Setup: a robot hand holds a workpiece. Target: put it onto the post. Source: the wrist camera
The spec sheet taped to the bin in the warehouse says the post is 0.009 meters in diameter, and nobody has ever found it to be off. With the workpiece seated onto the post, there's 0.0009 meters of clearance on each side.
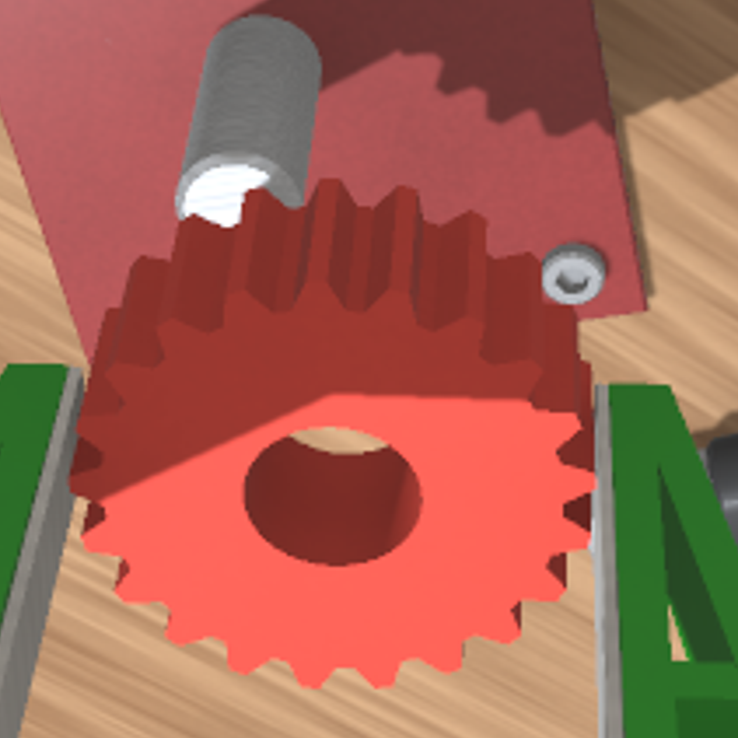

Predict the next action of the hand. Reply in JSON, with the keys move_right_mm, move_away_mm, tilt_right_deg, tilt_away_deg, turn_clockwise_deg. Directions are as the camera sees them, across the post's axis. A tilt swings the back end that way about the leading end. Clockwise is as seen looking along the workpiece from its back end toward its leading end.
{"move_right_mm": -8.6, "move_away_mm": 1.5, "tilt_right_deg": 0, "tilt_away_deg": 1, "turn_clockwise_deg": 0}
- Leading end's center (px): [344, 387]
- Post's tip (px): [237, 210]
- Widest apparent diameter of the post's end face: 109 px
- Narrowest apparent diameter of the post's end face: 89 px
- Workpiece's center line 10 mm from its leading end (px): [333, 488]
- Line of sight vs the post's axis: 35°
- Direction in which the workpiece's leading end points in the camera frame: [0.02, -0.56, 0.83]
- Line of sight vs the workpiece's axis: 38°

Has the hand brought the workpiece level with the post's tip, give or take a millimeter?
No
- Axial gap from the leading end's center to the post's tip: 20.1 mm
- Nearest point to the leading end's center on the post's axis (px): [207, 387]
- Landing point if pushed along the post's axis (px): [361, 210]
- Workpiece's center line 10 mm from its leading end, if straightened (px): [333, 490]
